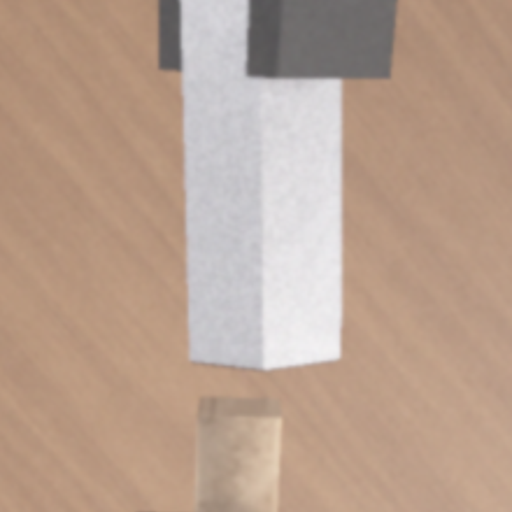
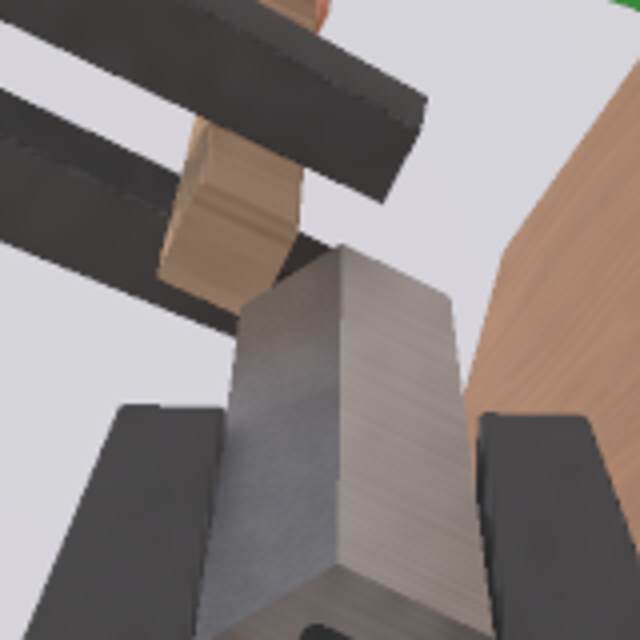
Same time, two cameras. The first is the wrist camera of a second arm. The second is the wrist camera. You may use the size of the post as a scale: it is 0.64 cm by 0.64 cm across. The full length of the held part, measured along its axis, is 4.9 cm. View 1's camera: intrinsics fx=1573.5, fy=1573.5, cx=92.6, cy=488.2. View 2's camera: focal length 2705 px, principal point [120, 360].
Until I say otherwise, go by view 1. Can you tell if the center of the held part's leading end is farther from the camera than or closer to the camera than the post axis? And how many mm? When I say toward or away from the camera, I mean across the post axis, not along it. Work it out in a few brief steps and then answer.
View 1: leading end at [265, 354], post at [239, 406]
View 2: leading end at [348, 357], post at [227, 252]
Let g be the gap along the axis, d the offset away from view 1's camera, and s the offset to the right in view 1
s ≈ 1.9 mm
In view 1 it looks 4.4 mm out along the axis: 0.97 g + 0.23 d = 4.4
In view 2 it looks 7.8 mm across the axis (right is positive): 0.96 d - 0.28 s = 7.8
Solving: g = 2.5 mm, d = 8.7 mm
So: farther, 8.7 mm
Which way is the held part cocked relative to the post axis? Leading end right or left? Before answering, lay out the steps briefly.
Leading end at [265, 354]
20 mm back along its center line: [262, 102]
If it were straight, that would be at [275, 102]
The difference has a component of 13.3 px left
At about 12.88 px/mm, that's 13.3 / 12.88 = 1.0 mm
Its tail end leans asin(1.0 / 20) = 3° that way, so its leading end points right
So: right
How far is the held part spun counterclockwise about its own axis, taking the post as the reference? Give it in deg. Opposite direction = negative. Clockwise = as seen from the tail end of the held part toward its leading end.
-1
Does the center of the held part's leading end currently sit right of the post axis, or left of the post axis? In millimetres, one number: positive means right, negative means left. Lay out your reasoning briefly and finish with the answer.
Leading end at [265, 354], post at [239, 406]
Gap along the axis ≈ 2.4 mm
Pushed straight on, it lands at [264, 383]
Its miss has a component of 23.5 px right
Scale that way ≈ 12.62 px/mm
Offset = 23.5 / 12.62 = 1.9 mm
So: 1.9
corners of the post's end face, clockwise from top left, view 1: [199, 396], [280, 398], [281, 418], [196, 415]
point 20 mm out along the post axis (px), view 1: [249, 141]
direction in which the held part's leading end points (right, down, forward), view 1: [0.04, 0.96, 0.29]
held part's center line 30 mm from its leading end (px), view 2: [347, 547]
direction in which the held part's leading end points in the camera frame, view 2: [0.08, -0.30, 0.95]
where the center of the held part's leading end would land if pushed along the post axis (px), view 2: [348, 342]
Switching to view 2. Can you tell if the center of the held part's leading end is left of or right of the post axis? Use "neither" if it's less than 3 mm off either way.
right
